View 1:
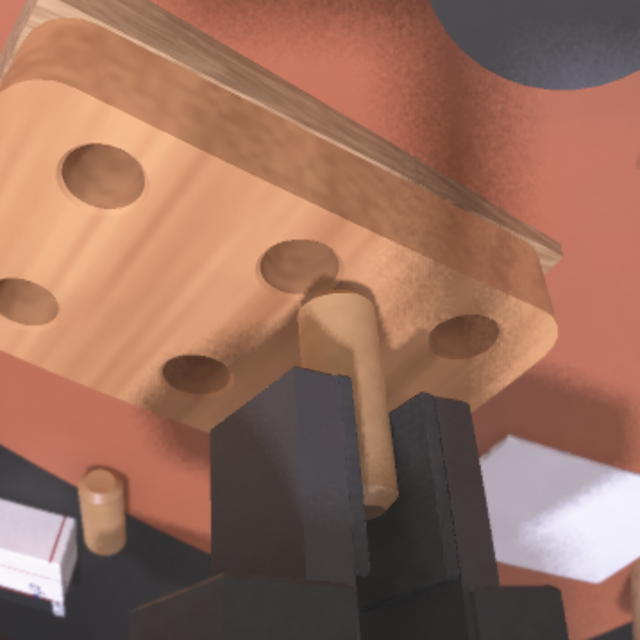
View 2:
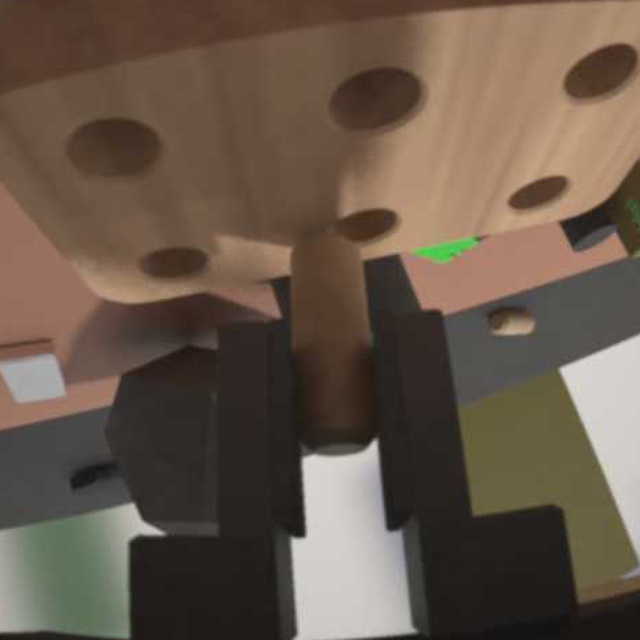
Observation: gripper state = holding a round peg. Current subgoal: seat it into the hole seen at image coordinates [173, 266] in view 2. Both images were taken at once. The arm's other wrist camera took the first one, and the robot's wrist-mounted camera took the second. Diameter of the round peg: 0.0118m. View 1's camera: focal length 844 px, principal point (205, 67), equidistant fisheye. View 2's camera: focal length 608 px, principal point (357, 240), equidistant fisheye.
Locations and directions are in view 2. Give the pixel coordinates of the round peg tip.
(325, 245)
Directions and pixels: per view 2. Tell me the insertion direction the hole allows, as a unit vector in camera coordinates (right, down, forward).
[-0.23, -0.87, 0.43]
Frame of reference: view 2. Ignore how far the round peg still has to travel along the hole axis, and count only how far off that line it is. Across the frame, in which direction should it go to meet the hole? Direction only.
left
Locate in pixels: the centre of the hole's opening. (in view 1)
(464, 340)
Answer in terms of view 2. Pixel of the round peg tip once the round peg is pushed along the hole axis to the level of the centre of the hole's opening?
(322, 234)
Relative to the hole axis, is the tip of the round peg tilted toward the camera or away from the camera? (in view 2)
away
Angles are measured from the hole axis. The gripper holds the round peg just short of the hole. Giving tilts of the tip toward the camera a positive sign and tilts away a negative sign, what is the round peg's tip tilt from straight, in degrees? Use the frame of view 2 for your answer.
-5°
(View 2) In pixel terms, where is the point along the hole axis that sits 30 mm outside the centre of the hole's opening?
(197, 442)
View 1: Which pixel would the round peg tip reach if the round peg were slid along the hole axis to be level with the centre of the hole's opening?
(334, 292)
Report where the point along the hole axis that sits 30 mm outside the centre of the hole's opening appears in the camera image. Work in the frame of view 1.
(487, 495)
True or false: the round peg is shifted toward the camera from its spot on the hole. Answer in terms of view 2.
True
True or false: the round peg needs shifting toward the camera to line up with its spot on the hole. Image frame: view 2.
False
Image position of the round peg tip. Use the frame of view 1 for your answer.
(334, 302)
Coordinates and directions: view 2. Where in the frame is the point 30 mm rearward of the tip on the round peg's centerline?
(337, 422)
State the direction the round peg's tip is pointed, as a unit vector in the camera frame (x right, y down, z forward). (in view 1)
[0.00, -0.67, 0.75]
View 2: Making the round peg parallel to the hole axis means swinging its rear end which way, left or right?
right
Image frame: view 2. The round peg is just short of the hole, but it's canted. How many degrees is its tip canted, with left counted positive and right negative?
-9°
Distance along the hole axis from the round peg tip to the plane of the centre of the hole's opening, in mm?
2 mm
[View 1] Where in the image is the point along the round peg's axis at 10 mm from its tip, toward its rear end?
(341, 359)
